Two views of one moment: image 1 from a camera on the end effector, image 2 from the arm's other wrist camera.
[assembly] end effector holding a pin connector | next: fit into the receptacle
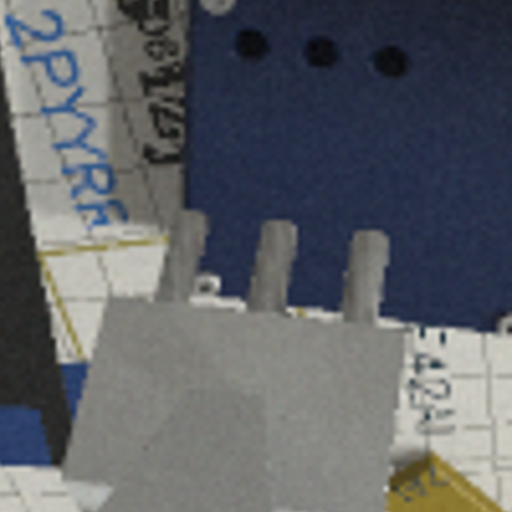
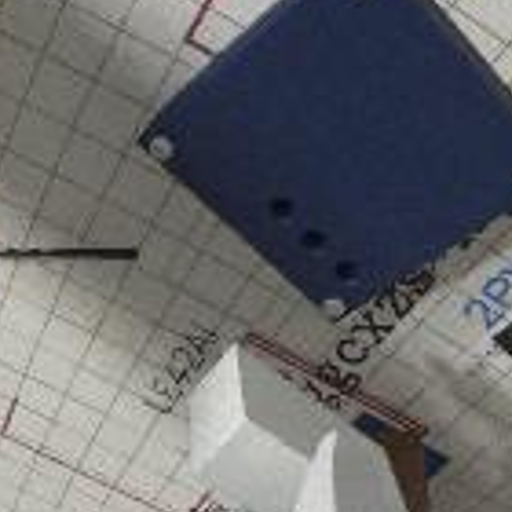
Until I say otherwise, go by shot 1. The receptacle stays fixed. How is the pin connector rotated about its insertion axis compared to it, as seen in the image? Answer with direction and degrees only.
counterclockwise 4 degrees
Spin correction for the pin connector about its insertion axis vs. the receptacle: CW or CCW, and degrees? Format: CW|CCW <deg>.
CW 4
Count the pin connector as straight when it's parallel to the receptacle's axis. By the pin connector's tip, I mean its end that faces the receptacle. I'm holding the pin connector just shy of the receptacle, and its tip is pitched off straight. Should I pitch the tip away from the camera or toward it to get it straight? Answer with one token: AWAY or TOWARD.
AWAY
